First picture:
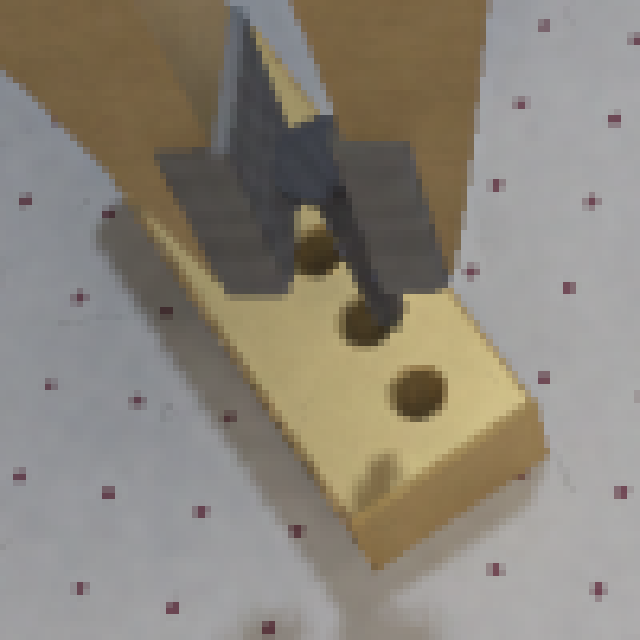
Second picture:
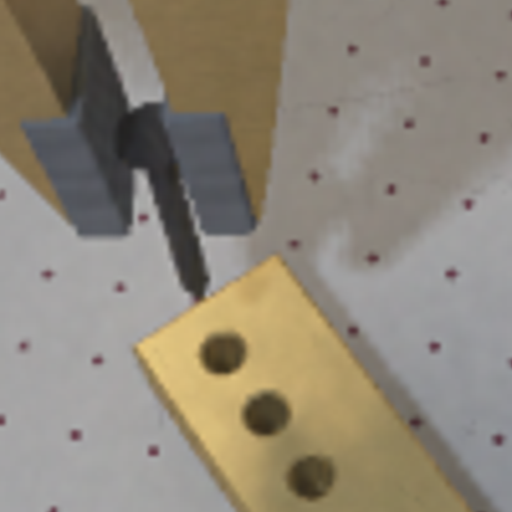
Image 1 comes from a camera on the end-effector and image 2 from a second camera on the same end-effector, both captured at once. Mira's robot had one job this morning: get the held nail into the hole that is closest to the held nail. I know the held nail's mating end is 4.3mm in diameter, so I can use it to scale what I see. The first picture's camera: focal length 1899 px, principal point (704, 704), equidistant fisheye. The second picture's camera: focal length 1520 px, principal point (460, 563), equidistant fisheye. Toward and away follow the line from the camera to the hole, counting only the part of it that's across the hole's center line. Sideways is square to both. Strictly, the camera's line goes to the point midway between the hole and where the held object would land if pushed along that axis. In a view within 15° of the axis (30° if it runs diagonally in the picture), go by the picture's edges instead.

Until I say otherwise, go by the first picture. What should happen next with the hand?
It's lined up and straight, so slide it straight in.
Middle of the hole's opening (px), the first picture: (417, 392)
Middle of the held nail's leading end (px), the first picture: (397, 329)
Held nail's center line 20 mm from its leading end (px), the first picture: (365, 261)
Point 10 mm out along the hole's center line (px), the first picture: (405, 361)
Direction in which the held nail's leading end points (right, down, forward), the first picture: [0.02, 0.19, 0.98]
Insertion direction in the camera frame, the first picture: [0.01, 0.22, 0.97]
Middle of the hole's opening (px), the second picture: (223, 352)
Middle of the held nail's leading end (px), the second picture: (200, 299)
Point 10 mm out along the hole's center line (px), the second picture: (214, 327)
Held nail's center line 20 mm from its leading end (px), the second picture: (180, 233)
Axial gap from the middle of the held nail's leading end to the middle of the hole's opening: 20.0 mm
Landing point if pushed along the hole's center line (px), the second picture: (220, 352)
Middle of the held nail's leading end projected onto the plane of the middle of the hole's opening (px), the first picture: (421, 393)
